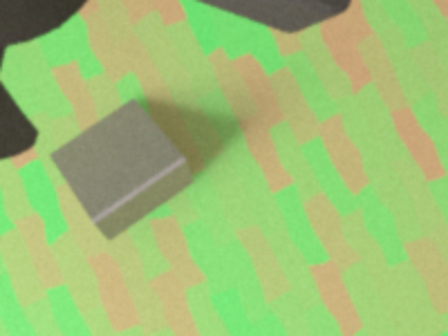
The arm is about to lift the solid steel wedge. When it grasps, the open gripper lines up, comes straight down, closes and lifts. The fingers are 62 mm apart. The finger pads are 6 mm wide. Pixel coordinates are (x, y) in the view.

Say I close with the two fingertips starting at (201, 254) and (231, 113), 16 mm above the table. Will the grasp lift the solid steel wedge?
No.
